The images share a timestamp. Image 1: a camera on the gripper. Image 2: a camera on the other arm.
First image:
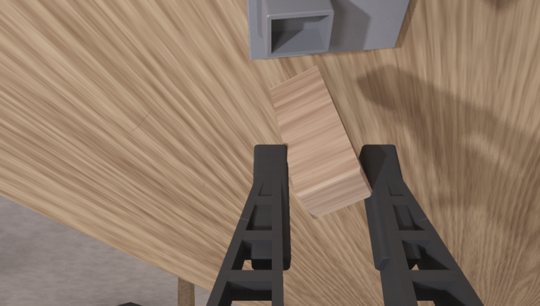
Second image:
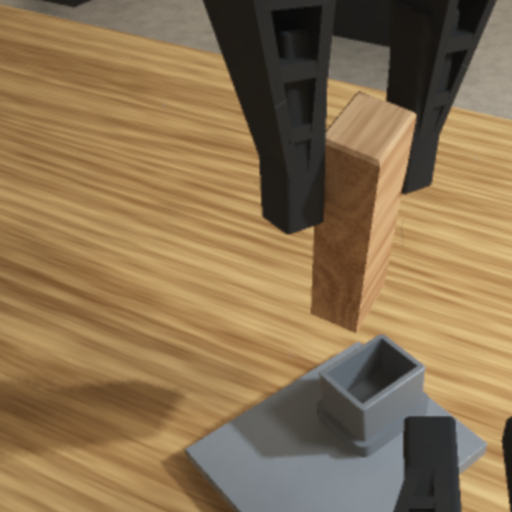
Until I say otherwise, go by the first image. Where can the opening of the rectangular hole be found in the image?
[299, 35]
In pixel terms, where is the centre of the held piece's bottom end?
[299, 89]
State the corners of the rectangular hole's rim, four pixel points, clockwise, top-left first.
[271, 19], [329, 14], [324, 49], [271, 53]
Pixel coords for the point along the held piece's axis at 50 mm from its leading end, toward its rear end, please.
[331, 183]
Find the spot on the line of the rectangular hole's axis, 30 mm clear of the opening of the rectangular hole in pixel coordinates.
[314, 90]
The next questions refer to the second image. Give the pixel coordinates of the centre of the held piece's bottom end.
[348, 301]
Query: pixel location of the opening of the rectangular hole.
[372, 369]
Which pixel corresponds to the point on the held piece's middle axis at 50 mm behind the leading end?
[366, 145]
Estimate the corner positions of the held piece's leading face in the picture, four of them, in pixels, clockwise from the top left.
[342, 272], [380, 288], [354, 332], [314, 314]
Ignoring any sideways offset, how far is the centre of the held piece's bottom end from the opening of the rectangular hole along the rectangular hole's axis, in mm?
17 mm
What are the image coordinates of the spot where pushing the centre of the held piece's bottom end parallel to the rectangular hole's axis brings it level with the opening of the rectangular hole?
[350, 344]
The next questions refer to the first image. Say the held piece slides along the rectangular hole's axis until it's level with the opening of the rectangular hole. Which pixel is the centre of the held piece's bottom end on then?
[292, 59]
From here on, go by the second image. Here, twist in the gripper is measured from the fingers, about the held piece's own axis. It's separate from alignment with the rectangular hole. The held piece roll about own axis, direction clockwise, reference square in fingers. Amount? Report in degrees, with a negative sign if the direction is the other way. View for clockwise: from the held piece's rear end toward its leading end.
-26
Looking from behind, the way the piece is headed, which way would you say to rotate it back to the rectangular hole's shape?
Clockwise.
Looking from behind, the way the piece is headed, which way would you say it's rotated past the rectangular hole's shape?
Counterclockwise.
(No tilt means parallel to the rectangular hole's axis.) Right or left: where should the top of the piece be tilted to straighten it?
left
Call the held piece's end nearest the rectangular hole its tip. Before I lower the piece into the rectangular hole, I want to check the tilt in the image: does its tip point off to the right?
No
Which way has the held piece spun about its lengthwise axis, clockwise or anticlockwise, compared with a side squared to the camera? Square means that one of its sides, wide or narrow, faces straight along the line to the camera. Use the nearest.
Clockwise
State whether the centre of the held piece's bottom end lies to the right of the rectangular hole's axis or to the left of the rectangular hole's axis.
Left
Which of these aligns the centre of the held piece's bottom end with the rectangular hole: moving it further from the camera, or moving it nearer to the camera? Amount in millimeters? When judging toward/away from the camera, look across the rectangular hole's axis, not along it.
Nearer, 11 mm
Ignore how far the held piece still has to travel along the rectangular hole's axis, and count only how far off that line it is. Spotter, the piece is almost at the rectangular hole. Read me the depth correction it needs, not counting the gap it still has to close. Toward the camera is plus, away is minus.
+11 mm
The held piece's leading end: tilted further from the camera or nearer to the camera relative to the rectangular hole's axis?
Further
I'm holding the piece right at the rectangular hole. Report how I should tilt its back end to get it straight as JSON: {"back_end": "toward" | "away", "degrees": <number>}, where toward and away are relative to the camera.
{"back_end": "away", "degrees": 9}
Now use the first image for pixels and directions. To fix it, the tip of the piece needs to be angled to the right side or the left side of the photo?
It needs to be angled to the right side.
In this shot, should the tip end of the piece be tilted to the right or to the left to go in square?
It should be tilted to the right.
